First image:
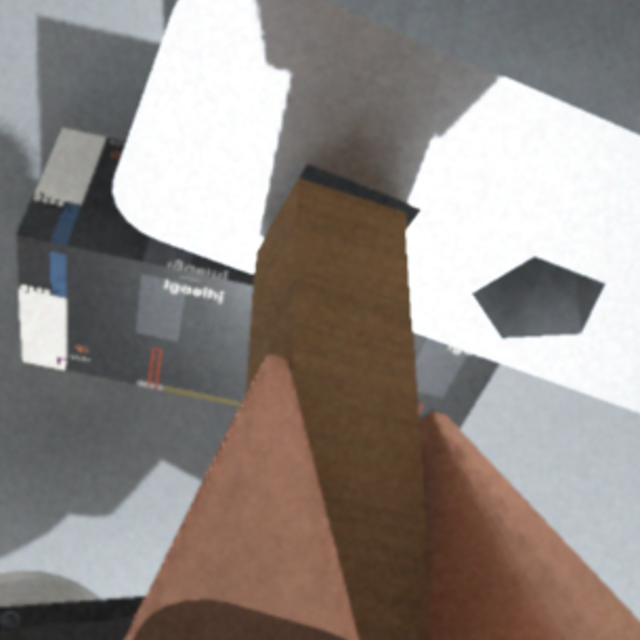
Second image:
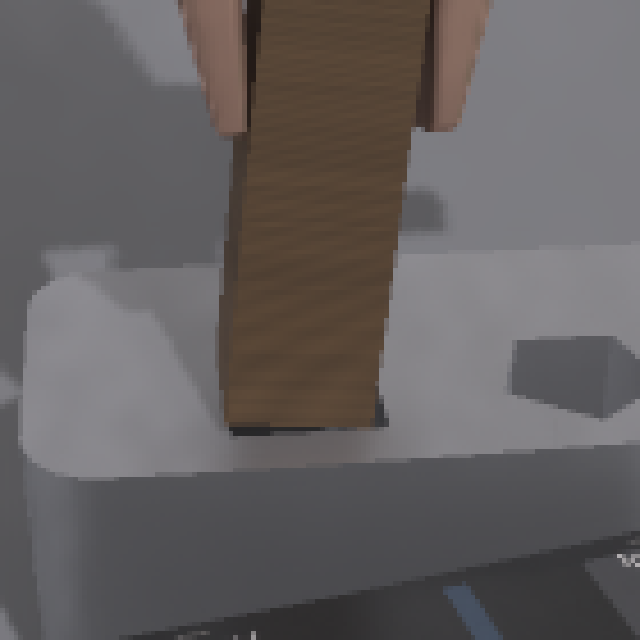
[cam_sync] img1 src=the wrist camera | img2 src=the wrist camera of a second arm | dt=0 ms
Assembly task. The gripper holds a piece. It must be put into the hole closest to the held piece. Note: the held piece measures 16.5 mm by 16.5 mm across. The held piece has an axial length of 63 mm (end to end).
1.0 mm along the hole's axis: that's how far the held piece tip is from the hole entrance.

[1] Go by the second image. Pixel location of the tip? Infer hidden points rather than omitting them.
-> (291, 387)

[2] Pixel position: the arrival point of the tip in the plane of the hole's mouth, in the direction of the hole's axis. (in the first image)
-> (329, 228)

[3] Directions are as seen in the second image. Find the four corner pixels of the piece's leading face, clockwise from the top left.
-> (216, 349), (353, 354), (372, 428), (224, 424)

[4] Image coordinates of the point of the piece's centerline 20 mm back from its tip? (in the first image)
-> (328, 344)

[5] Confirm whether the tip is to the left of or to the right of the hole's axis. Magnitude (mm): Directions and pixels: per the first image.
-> 1.5 mm left

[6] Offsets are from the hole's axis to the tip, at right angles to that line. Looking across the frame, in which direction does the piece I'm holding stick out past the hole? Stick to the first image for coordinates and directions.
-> To the left.

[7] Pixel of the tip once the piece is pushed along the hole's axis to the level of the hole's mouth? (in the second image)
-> (291, 395)

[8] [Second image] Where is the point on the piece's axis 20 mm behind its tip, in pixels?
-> (308, 231)

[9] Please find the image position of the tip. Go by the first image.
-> (328, 233)

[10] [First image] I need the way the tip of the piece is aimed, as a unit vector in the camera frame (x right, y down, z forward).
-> [0.04, -0.79, 0.61]

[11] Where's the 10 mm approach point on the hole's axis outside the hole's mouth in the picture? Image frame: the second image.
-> (301, 315)

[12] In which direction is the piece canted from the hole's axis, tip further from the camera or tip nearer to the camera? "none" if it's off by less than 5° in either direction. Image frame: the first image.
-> none

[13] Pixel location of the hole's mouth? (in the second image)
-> (301, 390)

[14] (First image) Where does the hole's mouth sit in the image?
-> (339, 227)

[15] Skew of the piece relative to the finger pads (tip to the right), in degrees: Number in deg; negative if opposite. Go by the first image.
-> -6

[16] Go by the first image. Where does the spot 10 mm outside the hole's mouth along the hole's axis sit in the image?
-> (333, 277)

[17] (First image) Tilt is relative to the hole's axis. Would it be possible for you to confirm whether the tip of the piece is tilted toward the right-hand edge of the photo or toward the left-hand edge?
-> It is tilted toward the left-hand edge.

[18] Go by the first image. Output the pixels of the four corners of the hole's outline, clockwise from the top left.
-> (306, 163), (423, 208), (368, 283), (261, 244)
